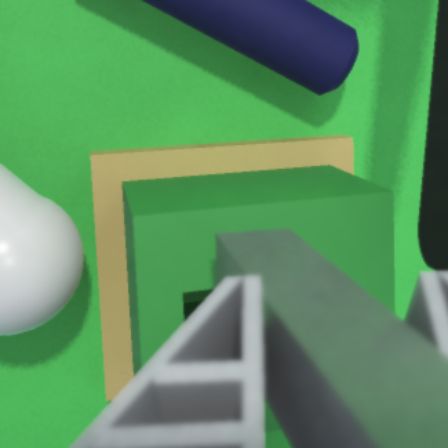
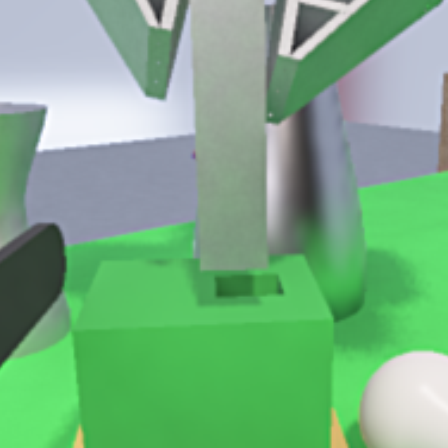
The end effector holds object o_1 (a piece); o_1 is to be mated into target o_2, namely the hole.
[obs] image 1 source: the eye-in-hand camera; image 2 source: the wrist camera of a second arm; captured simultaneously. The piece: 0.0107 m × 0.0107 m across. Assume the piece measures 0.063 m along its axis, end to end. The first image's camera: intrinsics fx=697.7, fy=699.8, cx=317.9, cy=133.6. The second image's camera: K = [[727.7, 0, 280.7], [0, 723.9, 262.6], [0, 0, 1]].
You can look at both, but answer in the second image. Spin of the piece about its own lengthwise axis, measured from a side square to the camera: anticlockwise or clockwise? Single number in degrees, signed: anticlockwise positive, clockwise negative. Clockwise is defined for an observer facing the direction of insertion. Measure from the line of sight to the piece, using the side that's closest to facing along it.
0
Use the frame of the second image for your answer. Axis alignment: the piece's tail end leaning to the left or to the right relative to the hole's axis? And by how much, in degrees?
0°
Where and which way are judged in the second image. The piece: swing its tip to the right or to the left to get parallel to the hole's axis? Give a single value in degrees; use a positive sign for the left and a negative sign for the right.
0
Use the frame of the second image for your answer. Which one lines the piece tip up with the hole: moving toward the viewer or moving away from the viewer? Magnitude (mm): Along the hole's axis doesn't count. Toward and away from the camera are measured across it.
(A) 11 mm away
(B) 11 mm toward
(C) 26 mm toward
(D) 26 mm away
A
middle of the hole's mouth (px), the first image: (224, 325)
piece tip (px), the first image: (252, 267)
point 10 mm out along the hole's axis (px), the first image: (237, 351)
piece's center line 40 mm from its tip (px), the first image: (356, 393)
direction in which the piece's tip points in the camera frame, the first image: [-0.32, -0.10, 0.94]
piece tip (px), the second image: (233, 260)
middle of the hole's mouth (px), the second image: (248, 285)
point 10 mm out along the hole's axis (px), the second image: (247, 233)
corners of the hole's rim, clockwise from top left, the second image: (214, 276), (277, 273), (284, 294), (216, 297)
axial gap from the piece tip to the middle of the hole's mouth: 8 mm
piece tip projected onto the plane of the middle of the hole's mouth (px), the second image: (235, 307)
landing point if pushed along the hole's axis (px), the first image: (240, 252)
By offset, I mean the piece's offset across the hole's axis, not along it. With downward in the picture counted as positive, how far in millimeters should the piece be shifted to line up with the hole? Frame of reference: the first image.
+11 mm
